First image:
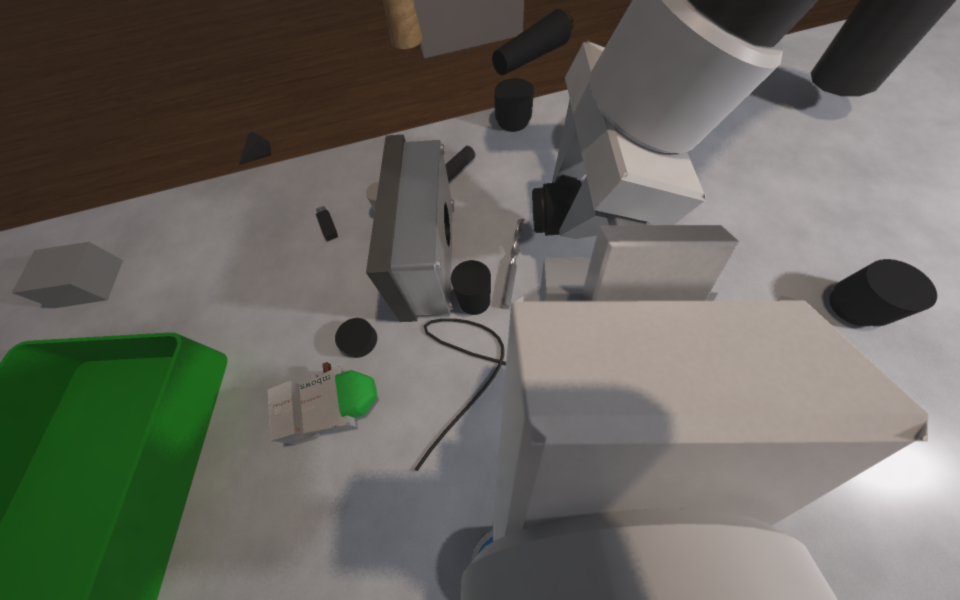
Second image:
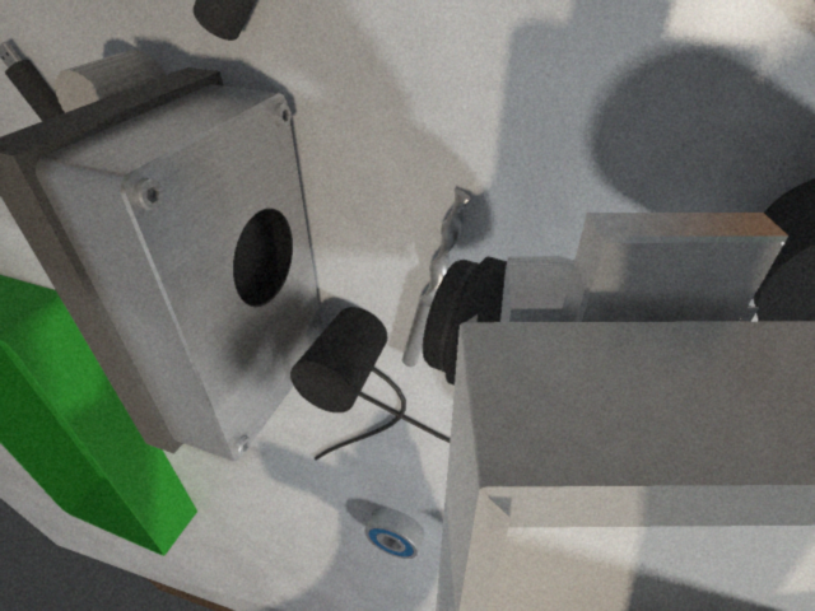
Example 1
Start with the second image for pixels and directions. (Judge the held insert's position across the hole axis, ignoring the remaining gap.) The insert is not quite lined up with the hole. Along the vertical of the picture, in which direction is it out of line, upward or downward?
Downward
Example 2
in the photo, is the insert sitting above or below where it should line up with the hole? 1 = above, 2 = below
2
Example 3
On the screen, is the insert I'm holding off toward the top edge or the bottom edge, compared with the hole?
bottom
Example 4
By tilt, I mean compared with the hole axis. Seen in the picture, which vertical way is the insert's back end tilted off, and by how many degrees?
Down, 4°
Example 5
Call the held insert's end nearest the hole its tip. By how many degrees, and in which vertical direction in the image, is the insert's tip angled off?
4° up
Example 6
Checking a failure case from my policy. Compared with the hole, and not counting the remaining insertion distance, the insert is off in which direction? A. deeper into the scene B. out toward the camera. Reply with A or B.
B
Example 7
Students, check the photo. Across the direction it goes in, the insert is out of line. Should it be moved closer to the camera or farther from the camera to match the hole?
Farther
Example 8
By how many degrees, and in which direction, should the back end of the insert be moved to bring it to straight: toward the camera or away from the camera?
2°, away from the camera
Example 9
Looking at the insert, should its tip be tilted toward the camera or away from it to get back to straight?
toward
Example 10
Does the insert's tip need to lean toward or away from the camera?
It needs to lean toward the camera.
